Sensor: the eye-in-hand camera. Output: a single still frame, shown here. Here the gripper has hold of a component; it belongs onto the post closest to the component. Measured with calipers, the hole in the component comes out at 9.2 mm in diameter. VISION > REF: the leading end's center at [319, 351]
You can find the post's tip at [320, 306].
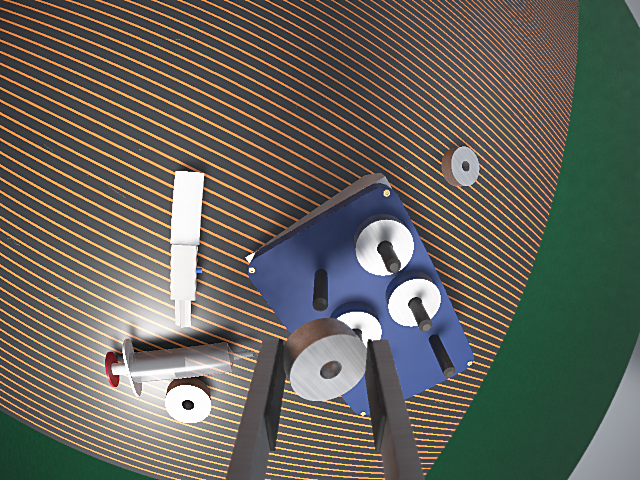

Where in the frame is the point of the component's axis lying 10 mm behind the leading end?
[327, 365]
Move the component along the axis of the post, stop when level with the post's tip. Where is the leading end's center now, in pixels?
[320, 310]
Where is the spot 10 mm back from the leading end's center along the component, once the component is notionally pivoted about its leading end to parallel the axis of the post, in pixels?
[318, 366]
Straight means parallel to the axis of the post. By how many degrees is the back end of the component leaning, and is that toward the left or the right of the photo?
21°, toward the right.
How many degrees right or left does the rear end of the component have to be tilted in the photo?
21° left.
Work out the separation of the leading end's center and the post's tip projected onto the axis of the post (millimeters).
33.7 mm
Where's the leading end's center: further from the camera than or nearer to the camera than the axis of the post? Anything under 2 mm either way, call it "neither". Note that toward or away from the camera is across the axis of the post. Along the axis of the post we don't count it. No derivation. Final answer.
Further
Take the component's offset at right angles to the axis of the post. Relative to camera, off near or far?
Far
